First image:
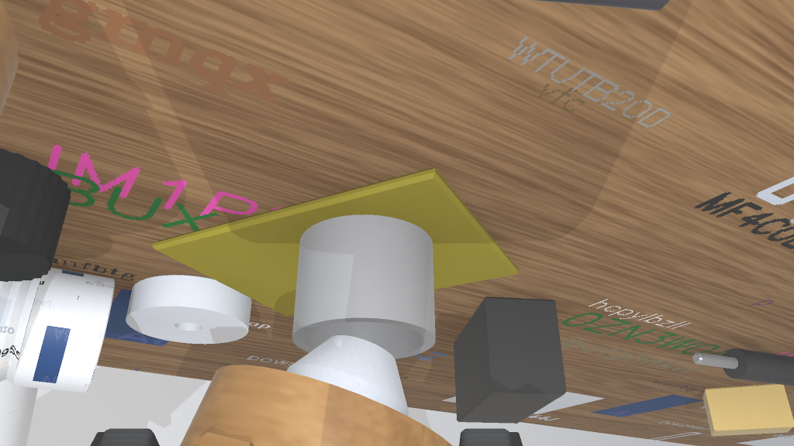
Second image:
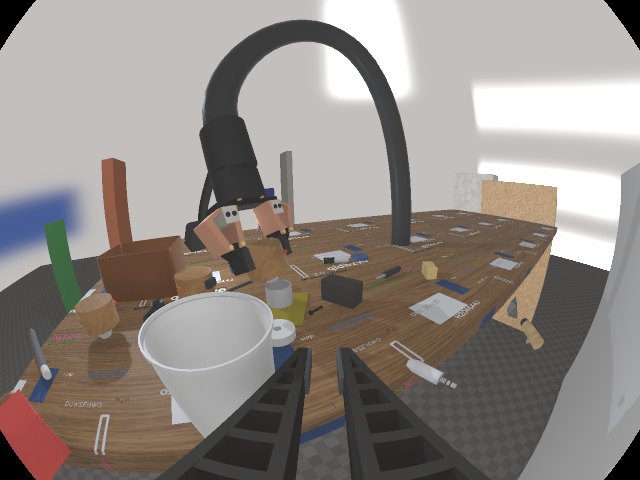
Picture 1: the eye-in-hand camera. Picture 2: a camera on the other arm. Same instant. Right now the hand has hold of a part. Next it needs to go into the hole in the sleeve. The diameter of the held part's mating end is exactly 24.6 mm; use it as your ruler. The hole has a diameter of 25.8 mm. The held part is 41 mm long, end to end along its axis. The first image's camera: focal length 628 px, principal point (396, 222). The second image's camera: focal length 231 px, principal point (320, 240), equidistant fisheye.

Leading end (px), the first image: (362, 351)
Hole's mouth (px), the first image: (364, 341)
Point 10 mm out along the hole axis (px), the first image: (363, 388)
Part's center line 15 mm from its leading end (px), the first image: (335, 425)
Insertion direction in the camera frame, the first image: [0.00, -0.88, 0.47]
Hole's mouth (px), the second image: (278, 284)
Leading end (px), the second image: (272, 279)
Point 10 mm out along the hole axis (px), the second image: (277, 276)
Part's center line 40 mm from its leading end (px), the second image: (259, 249)
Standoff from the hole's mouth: 5 mm
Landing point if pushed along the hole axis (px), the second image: (272, 283)
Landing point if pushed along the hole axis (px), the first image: (362, 328)

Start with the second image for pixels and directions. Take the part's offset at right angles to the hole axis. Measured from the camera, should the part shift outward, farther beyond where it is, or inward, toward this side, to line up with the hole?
Inward

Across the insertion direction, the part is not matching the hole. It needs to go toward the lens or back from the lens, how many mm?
Toward the lens, 6 mm.

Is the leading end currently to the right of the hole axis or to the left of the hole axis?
Left

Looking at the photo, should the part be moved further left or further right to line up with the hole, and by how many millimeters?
Further right, 6 mm

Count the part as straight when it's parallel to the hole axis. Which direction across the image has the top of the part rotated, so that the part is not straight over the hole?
Left

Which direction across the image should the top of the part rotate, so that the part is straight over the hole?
Right

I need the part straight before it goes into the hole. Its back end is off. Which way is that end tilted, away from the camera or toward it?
Toward the camera.

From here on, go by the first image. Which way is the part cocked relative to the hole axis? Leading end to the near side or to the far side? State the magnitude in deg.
Far side, 3 deg

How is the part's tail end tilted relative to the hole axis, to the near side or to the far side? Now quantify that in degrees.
Near side, 3 deg

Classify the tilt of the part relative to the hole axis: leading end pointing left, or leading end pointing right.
Right
